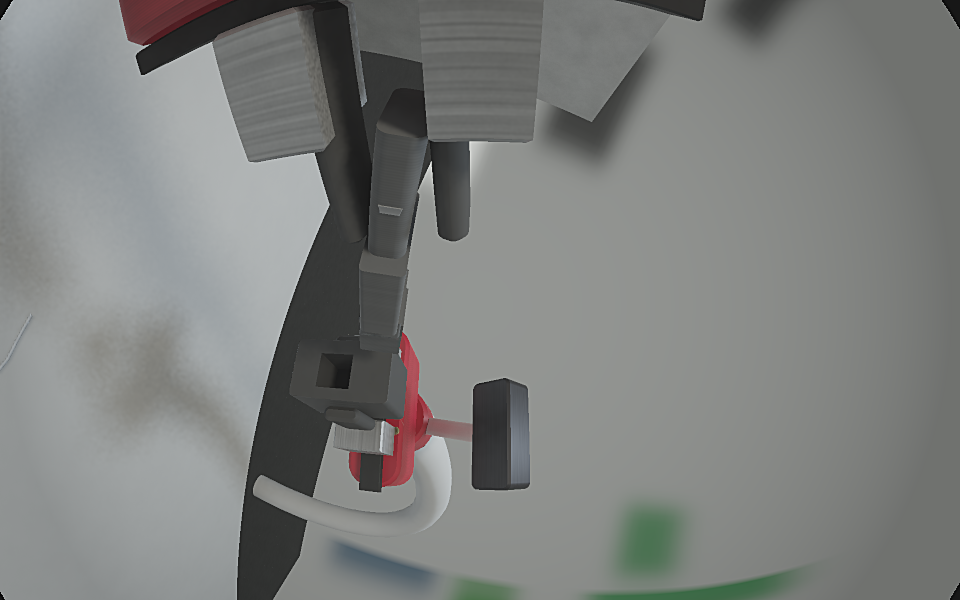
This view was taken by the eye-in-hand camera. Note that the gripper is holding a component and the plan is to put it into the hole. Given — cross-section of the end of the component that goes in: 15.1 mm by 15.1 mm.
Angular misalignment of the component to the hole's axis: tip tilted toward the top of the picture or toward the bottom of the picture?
Down

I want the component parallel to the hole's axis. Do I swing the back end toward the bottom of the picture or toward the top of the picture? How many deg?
Down, 2.1 degrees

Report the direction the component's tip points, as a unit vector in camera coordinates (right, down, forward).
[-0.27, 0.51, 0.82]

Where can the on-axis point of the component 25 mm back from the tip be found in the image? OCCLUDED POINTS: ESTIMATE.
[384, 302]

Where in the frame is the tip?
[381, 335]

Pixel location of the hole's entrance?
[334, 370]

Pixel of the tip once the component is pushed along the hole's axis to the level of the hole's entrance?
[392, 353]

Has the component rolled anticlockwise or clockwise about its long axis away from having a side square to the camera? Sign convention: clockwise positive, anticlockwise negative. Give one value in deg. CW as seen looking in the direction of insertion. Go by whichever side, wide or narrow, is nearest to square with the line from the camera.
4.5

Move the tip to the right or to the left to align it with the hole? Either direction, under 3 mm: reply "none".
Left

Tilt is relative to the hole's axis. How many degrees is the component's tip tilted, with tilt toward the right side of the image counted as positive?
-15.7°

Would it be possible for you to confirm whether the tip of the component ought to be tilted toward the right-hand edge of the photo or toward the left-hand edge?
It ought to be tilted toward the right-hand edge.

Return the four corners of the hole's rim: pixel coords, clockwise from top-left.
[321, 353], [353, 354], [348, 389], [315, 386]

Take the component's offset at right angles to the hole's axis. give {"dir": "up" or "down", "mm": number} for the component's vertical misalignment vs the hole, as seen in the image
{"dir": "up", "mm": 9.4}

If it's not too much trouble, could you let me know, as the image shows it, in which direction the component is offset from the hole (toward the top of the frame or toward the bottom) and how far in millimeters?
Toward the top of the frame, 9.4 mm
